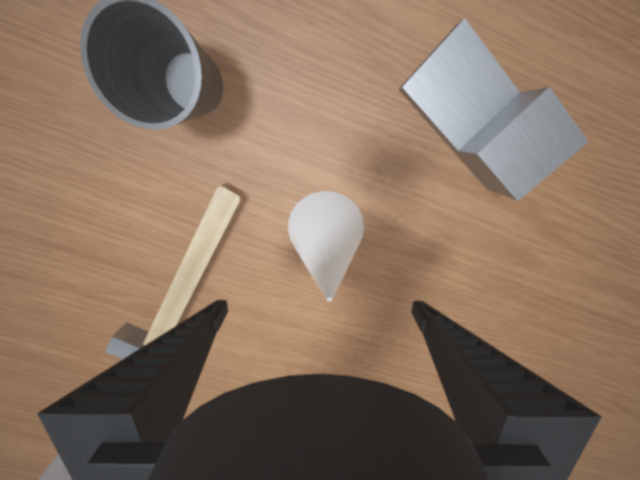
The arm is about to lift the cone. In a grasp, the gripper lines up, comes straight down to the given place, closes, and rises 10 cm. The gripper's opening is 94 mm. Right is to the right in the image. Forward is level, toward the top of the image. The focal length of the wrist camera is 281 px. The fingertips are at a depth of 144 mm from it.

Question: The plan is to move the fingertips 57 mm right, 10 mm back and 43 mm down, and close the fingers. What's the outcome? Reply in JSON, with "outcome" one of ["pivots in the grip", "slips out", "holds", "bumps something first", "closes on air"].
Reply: {"outcome": "bumps something first"}
